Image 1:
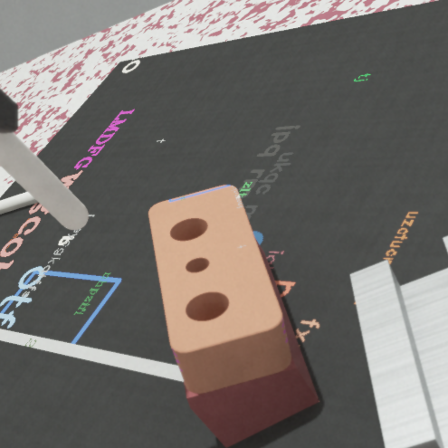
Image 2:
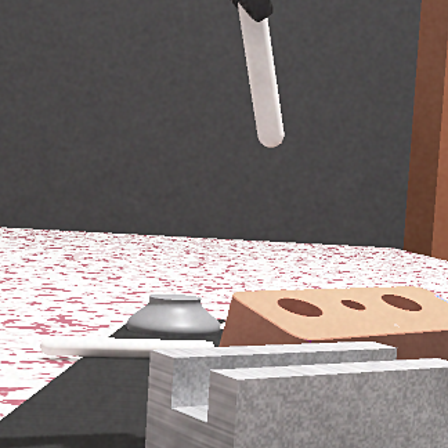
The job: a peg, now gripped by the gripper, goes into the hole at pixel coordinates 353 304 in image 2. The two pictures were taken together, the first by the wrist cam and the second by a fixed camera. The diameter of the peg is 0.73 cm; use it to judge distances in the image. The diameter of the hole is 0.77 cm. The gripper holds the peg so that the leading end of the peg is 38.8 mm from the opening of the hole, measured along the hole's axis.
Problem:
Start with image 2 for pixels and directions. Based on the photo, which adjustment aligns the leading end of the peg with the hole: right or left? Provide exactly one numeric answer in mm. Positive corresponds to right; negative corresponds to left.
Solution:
34
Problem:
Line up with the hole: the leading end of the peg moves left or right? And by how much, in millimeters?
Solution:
34 mm right
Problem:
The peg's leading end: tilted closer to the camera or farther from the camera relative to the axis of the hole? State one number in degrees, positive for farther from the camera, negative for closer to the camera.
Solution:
2
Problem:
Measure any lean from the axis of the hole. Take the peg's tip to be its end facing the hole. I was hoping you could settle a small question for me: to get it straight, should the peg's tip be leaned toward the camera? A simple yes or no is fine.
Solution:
Yes
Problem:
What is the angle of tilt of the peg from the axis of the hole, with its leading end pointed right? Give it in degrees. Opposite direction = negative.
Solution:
22
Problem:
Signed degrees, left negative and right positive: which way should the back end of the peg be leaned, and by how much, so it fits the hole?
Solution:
+22°
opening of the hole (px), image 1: (197, 265)
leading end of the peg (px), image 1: (81, 223)
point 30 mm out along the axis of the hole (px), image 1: (172, 182)
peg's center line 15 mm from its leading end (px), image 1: (46, 188)
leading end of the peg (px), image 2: (272, 146)
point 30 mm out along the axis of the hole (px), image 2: (381, 209)
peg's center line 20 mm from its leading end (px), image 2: (262, 75)
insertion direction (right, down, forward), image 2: [-0.29, 0.92, 0.26]
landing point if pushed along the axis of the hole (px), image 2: (239, 274)
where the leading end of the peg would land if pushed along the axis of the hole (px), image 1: (127, 334)
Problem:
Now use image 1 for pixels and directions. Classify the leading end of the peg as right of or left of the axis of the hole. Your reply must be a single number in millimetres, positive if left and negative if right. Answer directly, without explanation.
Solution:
27
